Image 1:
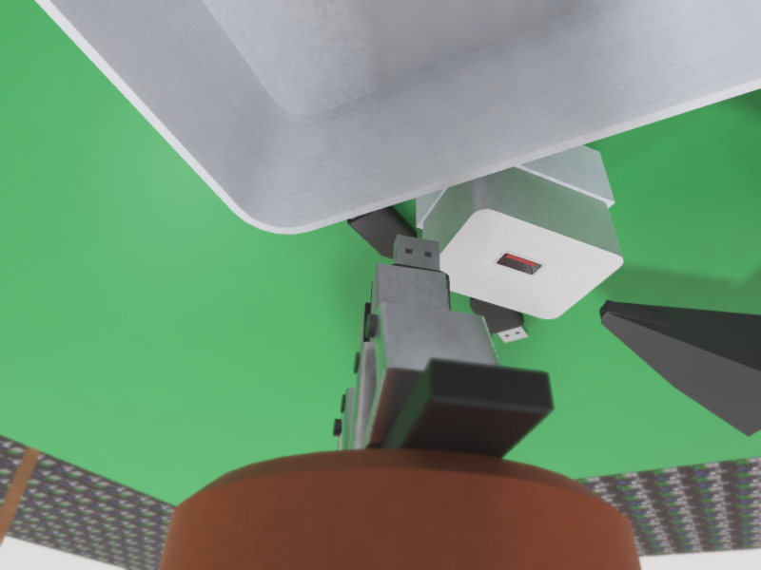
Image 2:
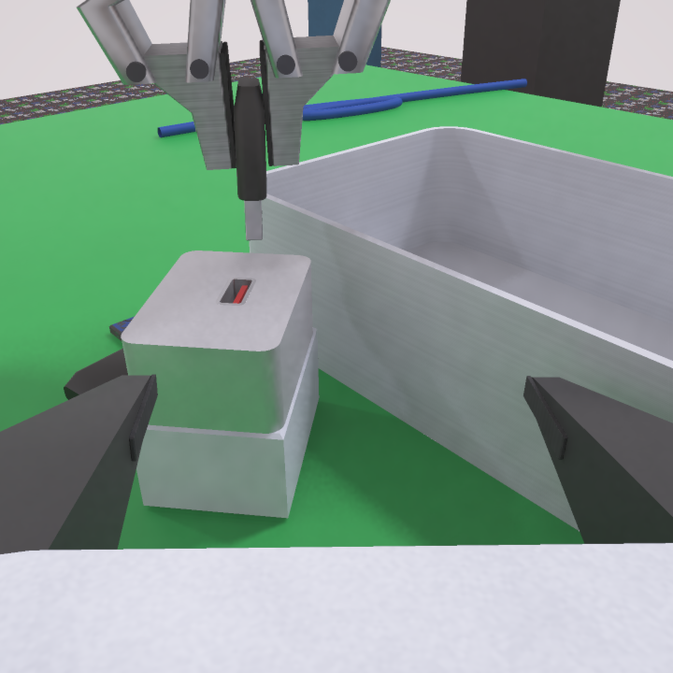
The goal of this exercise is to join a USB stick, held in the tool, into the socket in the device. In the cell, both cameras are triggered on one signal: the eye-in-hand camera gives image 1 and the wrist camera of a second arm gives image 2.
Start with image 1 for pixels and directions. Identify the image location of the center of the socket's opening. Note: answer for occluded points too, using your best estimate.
(519, 264)
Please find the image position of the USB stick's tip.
(416, 242)
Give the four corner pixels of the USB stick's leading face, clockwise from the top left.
(397, 233), (439, 241), (435, 251), (393, 244)
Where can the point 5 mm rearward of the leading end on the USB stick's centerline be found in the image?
(416, 256)
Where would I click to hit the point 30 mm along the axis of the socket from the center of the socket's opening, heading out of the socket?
(532, 352)
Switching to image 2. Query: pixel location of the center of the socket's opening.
(236, 291)
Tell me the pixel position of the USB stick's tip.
(254, 232)
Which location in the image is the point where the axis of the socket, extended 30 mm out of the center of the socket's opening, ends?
(225, 170)
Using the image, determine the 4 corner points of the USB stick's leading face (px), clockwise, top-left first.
(246, 225), (262, 224), (262, 240), (245, 240)
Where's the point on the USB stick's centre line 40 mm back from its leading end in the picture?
(248, 84)
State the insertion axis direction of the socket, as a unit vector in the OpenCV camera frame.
[0.01, 0.86, 0.51]
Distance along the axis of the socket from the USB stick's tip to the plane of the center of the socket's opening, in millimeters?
2 mm
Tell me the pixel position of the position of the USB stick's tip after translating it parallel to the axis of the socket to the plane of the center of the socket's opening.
(254, 239)
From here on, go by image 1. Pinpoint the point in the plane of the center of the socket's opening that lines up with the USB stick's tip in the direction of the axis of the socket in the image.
(416, 237)
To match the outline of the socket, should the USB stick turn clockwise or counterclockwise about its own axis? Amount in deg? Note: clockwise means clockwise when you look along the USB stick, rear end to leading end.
clockwise, 12.5 degrees
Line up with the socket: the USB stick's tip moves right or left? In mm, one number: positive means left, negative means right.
-28
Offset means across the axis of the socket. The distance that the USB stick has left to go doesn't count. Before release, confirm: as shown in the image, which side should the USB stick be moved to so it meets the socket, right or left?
Right
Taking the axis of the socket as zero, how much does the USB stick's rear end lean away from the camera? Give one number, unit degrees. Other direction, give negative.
-1.9
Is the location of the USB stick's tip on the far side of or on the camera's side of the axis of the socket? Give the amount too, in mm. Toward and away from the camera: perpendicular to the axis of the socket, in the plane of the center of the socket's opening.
camera's side, 15 mm
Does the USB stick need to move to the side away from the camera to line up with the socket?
Yes
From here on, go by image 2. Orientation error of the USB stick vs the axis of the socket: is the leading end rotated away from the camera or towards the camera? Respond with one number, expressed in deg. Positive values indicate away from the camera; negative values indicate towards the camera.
-0.8
